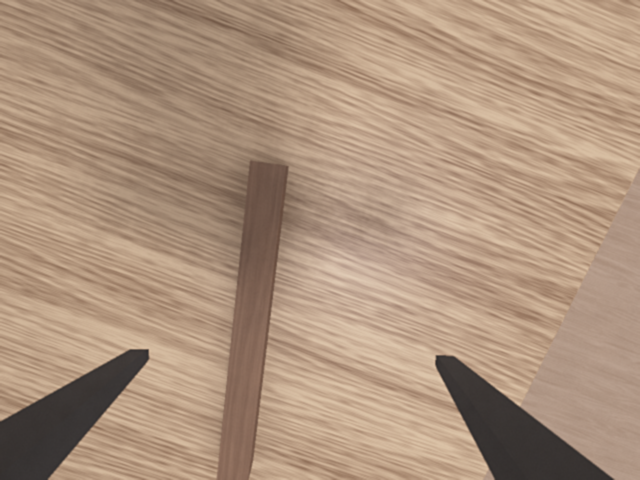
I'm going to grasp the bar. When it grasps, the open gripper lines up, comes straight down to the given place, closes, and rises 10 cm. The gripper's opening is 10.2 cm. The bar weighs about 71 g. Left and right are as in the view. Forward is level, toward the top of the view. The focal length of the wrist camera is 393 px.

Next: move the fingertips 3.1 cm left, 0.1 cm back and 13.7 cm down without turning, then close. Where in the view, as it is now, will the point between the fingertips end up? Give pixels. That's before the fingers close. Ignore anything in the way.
[263, 270]

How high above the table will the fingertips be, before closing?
0.6 cm

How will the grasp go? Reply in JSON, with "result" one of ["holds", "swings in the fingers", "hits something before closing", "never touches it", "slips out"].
{"result": "holds"}

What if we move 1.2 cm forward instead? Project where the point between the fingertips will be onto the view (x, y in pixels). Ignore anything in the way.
[291, 325]

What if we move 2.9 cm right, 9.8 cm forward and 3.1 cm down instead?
[369, 86]

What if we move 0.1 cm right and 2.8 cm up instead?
[286, 400]
